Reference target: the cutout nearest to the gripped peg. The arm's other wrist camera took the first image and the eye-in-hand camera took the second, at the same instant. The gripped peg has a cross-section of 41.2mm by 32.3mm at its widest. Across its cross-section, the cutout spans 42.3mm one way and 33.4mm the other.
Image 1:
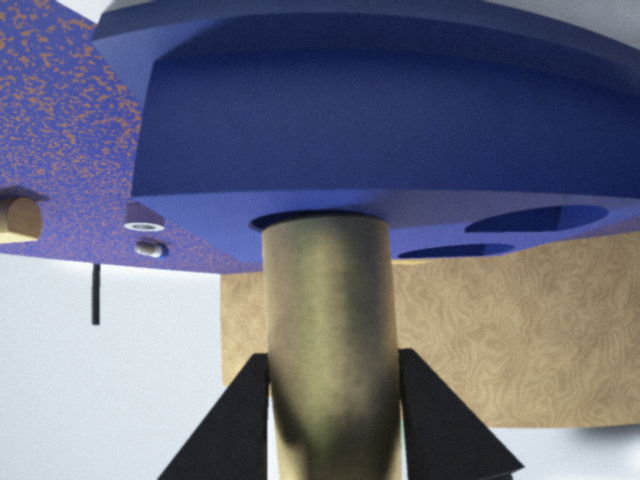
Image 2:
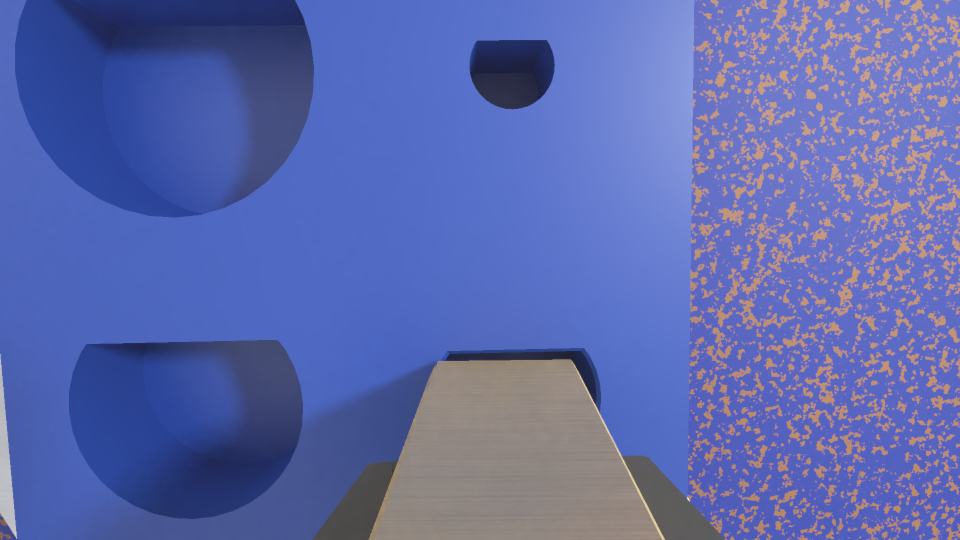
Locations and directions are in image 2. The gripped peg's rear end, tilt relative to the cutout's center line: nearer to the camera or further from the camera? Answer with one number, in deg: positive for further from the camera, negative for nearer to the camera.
0
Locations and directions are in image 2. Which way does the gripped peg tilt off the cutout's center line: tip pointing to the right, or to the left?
right
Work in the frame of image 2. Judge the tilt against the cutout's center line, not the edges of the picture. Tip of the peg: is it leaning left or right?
Right.
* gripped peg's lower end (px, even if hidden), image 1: [324, 228]
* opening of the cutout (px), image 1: [315, 225]
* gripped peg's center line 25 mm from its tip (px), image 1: [330, 305]
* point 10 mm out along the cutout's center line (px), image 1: [316, 256]
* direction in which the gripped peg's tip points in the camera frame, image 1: [-0.06, -0.98, 0.17]
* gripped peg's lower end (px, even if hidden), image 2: [504, 403]
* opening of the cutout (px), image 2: [516, 399]
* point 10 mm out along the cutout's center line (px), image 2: [519, 412]
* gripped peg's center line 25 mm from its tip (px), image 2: [507, 441]
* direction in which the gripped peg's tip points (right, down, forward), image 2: [0.01, -0.10, 0.99]
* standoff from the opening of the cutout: 1.0 mm
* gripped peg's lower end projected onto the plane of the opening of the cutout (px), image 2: [504, 402]
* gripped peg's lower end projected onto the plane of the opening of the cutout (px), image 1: [324, 225]
